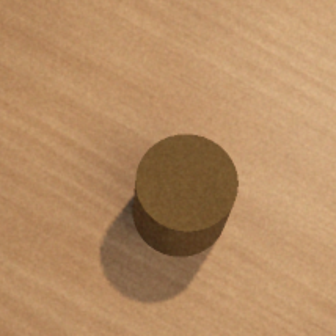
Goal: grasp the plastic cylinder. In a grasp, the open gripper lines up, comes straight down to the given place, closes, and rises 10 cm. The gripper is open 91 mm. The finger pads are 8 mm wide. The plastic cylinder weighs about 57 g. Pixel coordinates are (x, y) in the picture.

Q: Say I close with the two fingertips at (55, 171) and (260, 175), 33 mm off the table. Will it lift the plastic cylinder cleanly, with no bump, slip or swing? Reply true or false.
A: true
